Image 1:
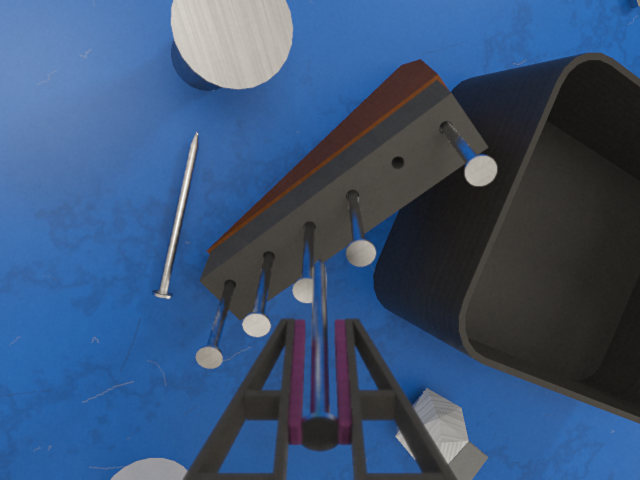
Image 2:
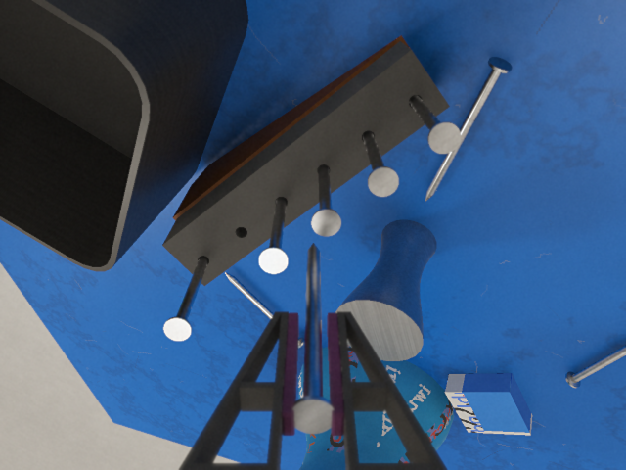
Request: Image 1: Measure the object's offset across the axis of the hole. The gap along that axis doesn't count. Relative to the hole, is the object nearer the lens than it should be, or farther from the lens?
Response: Farther
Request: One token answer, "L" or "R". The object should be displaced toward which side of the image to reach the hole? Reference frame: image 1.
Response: R
